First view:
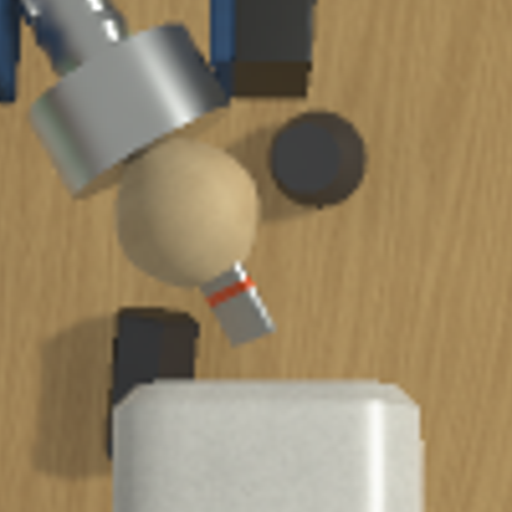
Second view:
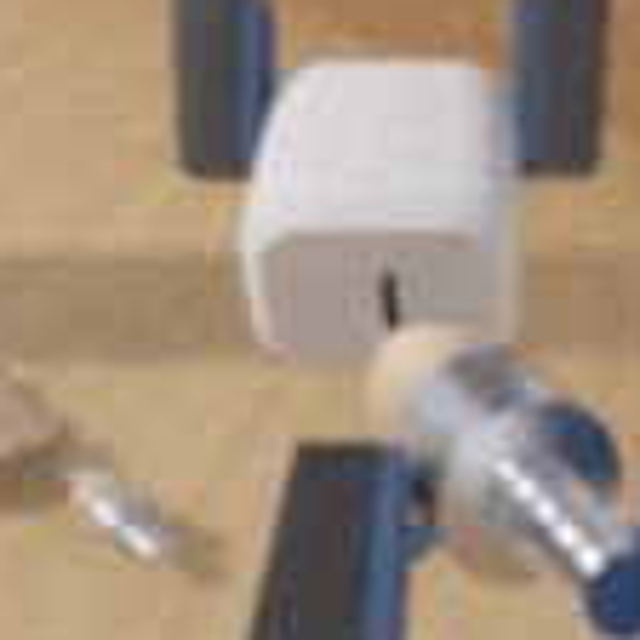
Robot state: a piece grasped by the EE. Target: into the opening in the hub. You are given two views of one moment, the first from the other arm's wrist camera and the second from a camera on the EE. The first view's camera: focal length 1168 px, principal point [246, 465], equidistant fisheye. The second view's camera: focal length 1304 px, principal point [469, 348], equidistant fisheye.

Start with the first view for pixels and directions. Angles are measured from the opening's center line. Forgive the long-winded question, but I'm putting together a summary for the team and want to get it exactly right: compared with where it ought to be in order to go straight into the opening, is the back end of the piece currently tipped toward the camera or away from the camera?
Toward
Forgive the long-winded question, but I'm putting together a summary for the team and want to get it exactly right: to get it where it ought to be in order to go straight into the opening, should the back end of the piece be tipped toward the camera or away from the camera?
Away
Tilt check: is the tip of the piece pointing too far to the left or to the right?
right
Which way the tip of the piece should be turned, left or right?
It should be turned to the left.
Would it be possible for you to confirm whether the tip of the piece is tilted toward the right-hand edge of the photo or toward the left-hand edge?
It is tilted toward the right-hand edge.
